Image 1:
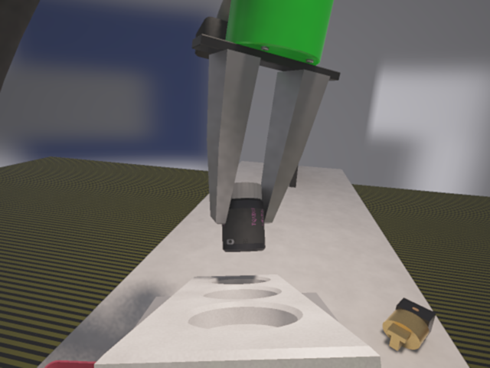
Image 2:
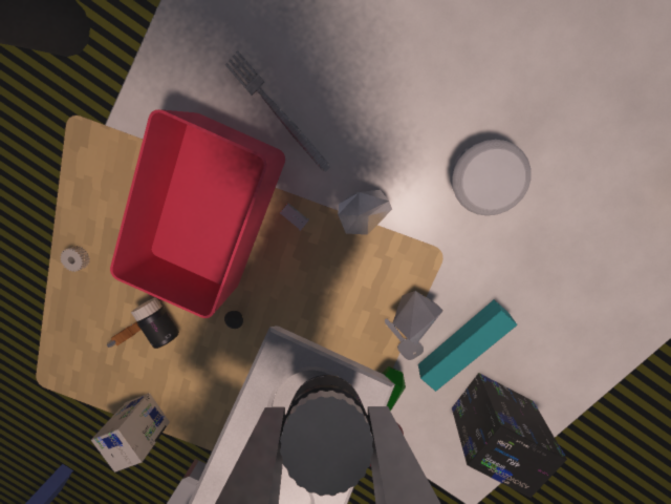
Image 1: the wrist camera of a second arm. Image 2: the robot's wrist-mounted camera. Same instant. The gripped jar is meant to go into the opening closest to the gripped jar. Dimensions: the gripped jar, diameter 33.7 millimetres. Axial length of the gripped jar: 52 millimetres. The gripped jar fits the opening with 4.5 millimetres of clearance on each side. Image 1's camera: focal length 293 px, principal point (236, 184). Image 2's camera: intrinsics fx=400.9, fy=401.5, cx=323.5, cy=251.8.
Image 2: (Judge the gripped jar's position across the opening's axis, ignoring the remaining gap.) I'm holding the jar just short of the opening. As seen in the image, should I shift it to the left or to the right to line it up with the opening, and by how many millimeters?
To the left, 7 mm
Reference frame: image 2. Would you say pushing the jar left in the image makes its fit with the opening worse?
No
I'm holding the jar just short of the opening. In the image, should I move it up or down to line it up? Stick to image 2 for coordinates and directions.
down
